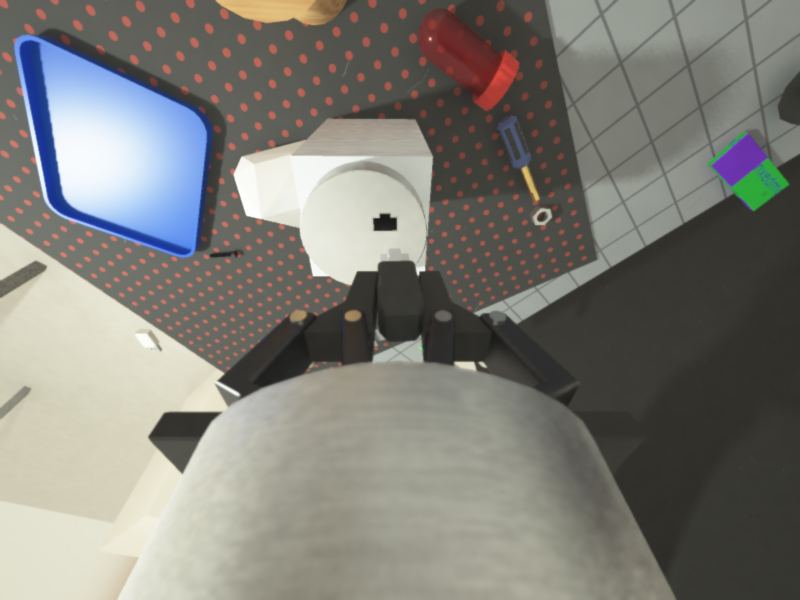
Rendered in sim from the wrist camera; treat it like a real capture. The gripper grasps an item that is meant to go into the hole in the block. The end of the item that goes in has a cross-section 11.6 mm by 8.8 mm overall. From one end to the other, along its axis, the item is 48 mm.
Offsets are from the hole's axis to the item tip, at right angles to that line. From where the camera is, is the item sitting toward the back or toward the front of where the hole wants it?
back
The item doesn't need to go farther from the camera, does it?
No, it doesn't.
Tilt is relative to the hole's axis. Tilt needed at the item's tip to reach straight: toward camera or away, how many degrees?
Toward, 6°
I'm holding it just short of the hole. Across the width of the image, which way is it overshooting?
To the right.
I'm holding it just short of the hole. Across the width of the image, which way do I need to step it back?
To the left.
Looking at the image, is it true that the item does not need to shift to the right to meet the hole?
Yes
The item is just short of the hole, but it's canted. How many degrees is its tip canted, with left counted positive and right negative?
+2°
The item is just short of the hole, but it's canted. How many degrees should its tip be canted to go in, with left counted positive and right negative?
-2°
